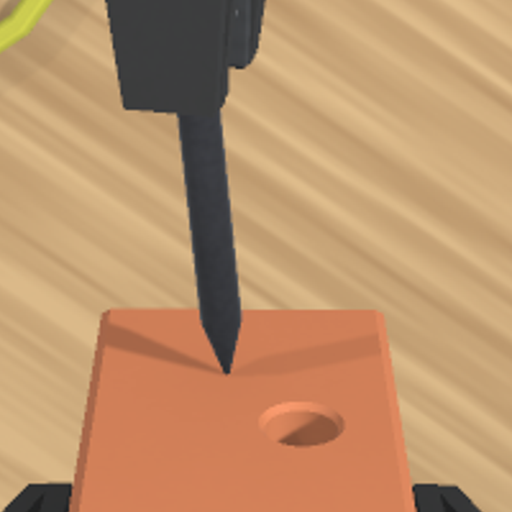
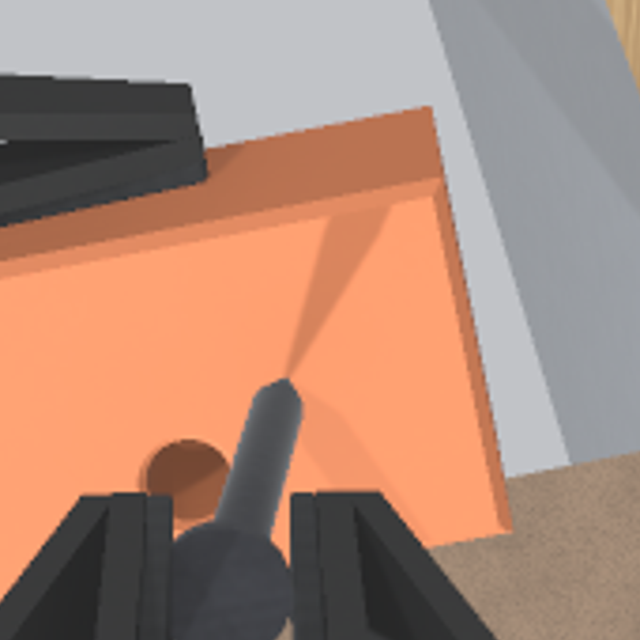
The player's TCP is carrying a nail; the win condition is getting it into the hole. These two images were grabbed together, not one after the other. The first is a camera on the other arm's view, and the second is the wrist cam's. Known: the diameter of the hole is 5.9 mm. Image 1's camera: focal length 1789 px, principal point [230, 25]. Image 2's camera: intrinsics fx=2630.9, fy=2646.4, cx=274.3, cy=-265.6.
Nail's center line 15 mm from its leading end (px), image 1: [210, 217]
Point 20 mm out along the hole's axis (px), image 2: [175, 634]
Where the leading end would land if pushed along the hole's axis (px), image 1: [227, 374]
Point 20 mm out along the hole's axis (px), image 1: [304, 194]
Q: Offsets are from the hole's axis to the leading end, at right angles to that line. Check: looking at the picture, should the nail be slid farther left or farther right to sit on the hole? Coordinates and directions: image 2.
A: Farther left
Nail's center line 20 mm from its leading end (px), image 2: [251, 497]
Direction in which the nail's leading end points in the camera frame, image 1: [0.09, 0.92, 0.38]
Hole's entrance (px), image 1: [301, 423]
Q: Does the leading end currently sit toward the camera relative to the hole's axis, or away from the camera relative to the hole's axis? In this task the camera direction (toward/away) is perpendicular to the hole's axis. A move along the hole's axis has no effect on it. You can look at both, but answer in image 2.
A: Toward
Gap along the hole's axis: 0.2 mm
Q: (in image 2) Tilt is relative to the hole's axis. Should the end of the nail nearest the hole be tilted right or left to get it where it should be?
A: left
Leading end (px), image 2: [285, 381]
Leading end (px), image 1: [227, 372]
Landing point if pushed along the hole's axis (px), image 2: [285, 379]
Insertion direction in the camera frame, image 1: [0.00, 0.95, 0.30]
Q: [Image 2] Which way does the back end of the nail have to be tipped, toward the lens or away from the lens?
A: Away from the lens
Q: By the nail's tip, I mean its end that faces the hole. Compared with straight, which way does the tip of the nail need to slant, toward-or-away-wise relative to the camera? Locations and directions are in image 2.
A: Toward the camera
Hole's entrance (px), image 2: [188, 483]
